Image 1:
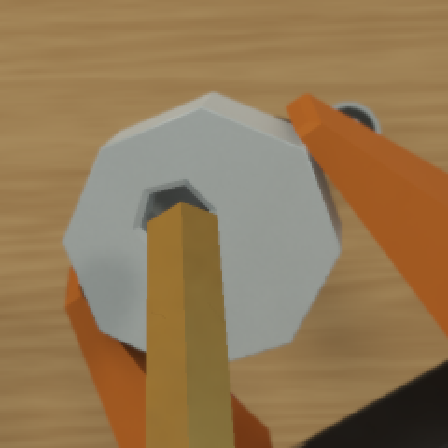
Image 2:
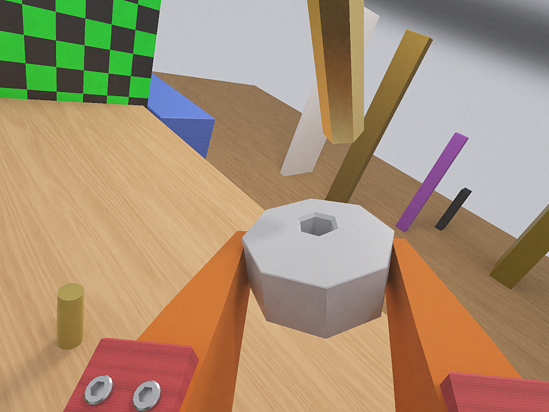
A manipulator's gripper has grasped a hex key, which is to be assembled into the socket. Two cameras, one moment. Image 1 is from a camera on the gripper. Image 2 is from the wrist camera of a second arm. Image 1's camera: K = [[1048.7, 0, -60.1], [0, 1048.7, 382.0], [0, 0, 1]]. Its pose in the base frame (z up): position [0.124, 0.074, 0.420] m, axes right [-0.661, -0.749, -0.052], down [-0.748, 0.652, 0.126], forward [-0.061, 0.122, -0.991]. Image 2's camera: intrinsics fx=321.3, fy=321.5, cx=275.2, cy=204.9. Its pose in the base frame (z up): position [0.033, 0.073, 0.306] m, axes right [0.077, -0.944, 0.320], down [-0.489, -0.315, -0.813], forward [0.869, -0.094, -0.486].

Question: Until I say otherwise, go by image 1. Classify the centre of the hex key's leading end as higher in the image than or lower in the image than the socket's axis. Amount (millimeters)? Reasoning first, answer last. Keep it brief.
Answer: Leading end at [183, 231], socket at [173, 220]
Gap along the axis ≈ 25.1 mm
Pushed straight in, it lands at [206, 190]
Its miss has a component of 32.6 px toward the top of the picture
Scale that way ≈ 6.79 px/mm
Offset = 32.6 / 6.79 = 4.8 mm
Answer: higher, 4.8 mm
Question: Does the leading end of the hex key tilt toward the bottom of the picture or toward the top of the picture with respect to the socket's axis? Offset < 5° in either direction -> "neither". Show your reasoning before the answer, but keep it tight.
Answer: Leading end at [183, 231]
30 mm back along its center line: [188, 398]
If it were straight, that would be at [143, 305]
The difference has a component of 94.9 px toward the bottom of the picture
At about 9.27 px/mm, that's 94.9 / 9.27 = 10.2 mm
Its rear end leans asin(10.2 / 30) = 20° that way, so its leading end points toward the top of the picture
Answer: up
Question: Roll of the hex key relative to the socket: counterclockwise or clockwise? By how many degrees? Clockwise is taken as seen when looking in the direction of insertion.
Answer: counterclockwise, 19°
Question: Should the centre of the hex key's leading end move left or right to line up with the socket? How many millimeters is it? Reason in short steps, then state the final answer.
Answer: Leading end at [183, 231], socket at [173, 220]
Gap along the axis ≈ 25.1 mm
Pushed straight in, it lands at [206, 190]
Its miss has a component of 30.4 px right
Scale that way ≈ 6.97 px/mm
Offset = 30.4 / 6.97 = 4.4 mm
Answer: left, 4.4 mm
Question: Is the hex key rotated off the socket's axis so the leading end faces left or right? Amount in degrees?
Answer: left, 10°
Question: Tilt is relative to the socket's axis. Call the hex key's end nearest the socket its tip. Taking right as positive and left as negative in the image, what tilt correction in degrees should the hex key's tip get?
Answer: 10°
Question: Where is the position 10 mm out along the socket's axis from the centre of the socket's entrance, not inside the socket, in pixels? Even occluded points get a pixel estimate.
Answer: [163, 236]
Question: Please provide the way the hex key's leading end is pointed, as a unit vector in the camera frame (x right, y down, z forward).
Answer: [0.15, -0.67, 0.72]
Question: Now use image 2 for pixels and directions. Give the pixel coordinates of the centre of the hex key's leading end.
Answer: [343, 133]
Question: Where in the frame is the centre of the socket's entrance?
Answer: [316, 223]
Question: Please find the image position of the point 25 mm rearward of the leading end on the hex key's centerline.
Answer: [336, 24]
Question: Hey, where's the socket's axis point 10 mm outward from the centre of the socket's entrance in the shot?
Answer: [316, 191]
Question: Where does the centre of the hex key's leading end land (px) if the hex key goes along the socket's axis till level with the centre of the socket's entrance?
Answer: [340, 222]
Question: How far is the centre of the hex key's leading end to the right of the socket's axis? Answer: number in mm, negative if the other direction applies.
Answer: 6.4
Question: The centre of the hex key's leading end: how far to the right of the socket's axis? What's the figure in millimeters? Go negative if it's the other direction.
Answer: 6.4
